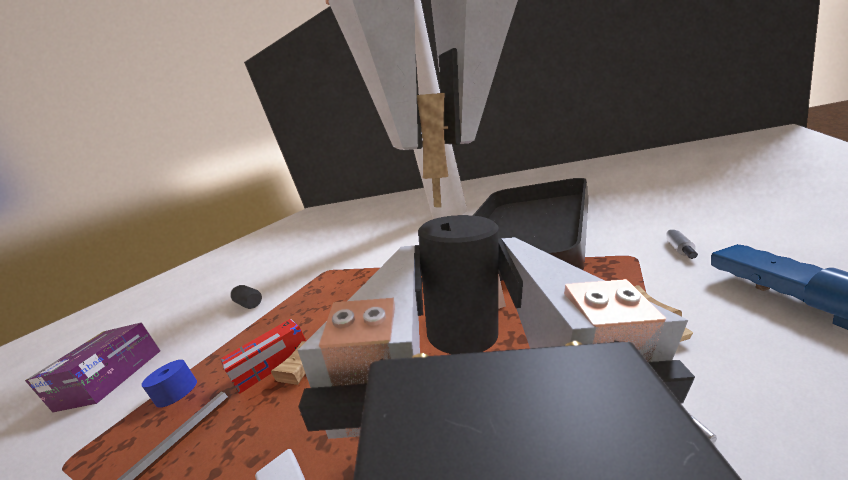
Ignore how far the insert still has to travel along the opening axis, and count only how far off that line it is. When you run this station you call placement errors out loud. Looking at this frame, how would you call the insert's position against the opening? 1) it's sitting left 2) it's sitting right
1
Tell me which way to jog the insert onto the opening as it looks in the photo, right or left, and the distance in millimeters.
Right, 2.7 millimeters
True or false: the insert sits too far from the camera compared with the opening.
True
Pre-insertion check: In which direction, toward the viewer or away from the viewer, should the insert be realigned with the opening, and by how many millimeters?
Toward the viewer, 3.5 mm
